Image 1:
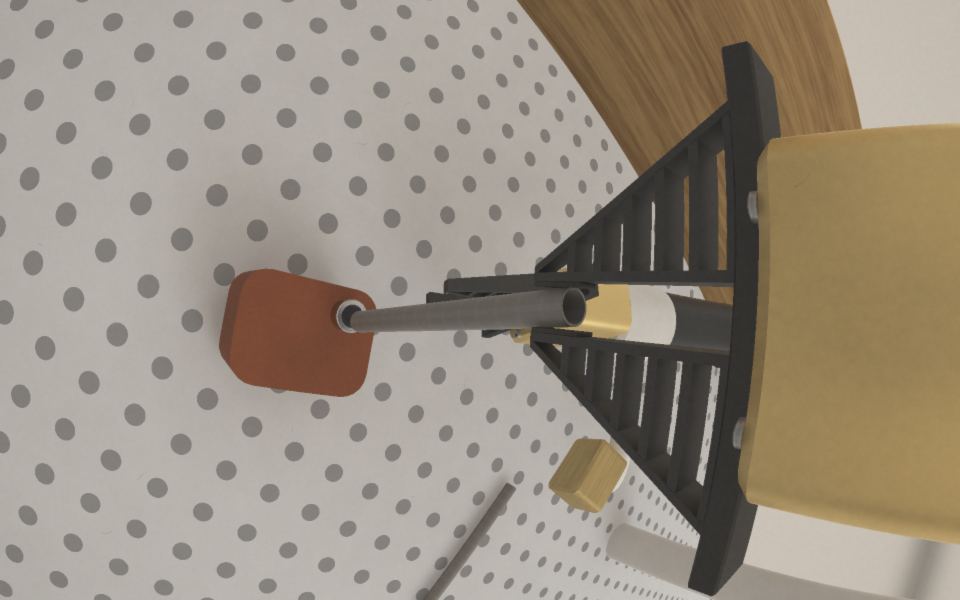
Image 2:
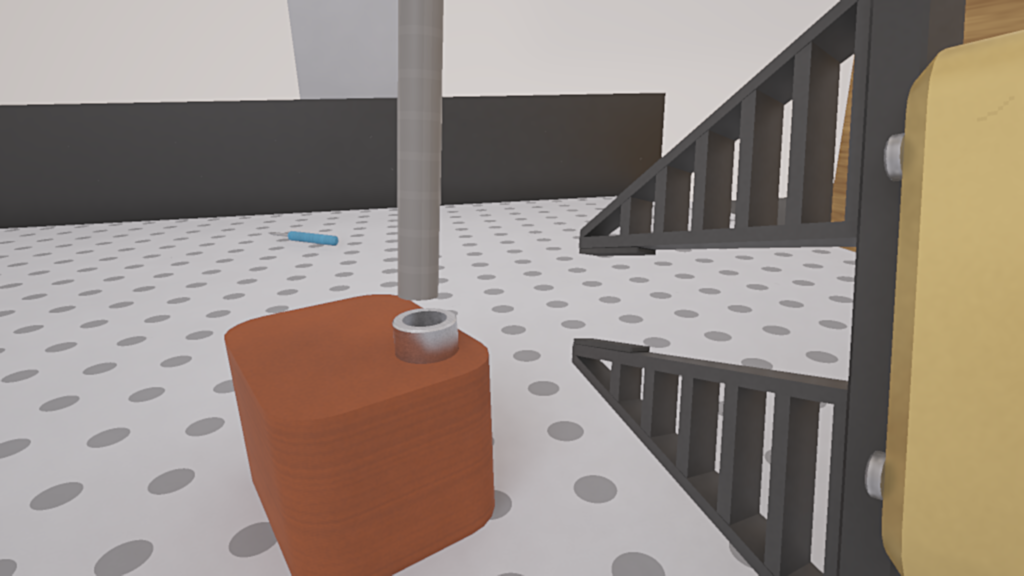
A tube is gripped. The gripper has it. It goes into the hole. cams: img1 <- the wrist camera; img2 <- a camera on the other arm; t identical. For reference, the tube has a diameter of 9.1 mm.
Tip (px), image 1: (359, 321)
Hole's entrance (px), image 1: (352, 316)
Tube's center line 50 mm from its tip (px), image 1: (419, 317)
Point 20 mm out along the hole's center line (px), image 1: (371, 319)
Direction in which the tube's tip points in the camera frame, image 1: [-0.63, 0.07, 0.78]
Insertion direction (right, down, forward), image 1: [-0.62, -0.03, 0.78]
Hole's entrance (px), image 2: (424, 318)
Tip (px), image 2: (418, 295)
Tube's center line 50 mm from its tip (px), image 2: (420, 59)
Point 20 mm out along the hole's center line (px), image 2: (418, 234)
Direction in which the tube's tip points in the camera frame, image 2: [-0.05, 0.97, 0.24]
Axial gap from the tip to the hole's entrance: 6.4 mm
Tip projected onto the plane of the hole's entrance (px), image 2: (420, 321)
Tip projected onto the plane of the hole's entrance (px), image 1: (354, 320)

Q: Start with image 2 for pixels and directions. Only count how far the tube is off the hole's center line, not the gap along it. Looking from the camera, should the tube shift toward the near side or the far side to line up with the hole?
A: Far side

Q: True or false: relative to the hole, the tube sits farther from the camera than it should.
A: False

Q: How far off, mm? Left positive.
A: 1.1 mm

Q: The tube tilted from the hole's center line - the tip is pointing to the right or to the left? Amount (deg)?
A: Left, 5 degrees

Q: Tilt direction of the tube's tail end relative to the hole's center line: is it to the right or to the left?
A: Right

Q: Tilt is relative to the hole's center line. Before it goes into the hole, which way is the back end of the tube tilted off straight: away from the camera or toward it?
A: The back end is tilted 3° away from the camera.

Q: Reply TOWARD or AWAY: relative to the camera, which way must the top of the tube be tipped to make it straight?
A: TOWARD

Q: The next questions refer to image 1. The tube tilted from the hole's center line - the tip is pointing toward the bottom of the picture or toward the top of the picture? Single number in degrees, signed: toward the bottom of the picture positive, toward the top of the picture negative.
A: 6

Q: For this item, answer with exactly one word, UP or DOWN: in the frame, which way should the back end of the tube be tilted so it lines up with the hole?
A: DOWN

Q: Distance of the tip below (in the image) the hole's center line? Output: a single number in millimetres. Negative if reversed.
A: 1.8

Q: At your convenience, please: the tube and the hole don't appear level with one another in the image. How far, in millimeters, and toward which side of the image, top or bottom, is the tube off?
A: Toward the bottom, 1.8 mm
